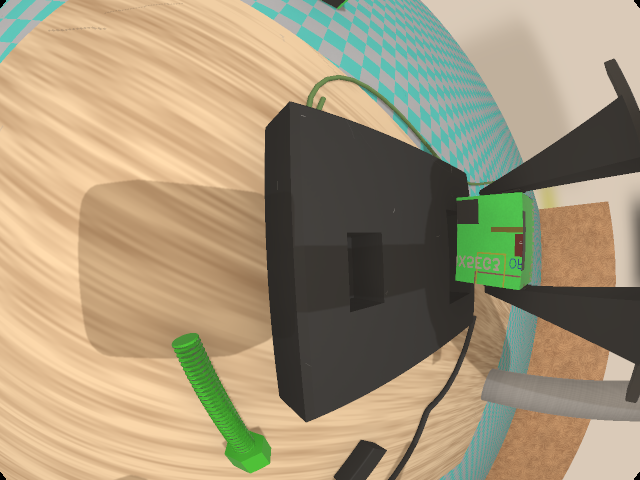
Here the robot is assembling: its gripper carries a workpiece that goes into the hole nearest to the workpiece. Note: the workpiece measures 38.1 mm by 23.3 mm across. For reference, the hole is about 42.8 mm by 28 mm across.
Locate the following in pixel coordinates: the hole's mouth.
(460, 255)

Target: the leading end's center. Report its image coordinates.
(468, 239)

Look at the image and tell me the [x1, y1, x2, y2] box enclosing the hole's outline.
[445, 209, 470, 304]

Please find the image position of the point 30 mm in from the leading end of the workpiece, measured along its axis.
(524, 240)

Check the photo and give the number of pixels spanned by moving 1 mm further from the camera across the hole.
0.8

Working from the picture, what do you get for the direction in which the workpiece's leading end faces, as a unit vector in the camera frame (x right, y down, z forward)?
[-0.47, -0.03, 0.88]

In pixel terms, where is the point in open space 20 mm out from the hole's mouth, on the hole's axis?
(498, 253)

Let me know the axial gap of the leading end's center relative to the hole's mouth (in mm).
3 mm

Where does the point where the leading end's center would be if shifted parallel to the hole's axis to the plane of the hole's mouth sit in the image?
(462, 239)

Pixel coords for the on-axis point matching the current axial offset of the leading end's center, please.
(466, 255)

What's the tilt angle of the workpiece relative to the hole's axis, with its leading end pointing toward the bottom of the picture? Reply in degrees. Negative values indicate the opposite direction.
-5.0

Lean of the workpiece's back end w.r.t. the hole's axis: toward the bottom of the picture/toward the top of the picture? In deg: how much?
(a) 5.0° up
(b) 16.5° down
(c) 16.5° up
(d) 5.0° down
d

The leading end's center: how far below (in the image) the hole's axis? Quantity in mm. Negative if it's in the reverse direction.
-8

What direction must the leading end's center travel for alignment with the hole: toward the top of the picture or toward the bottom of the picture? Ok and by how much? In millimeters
Down, 8 mm

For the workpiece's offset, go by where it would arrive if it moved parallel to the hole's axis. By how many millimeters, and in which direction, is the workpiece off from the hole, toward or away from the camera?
3 mm away from the camera

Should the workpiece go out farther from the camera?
No

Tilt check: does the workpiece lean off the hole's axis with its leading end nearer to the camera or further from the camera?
Further
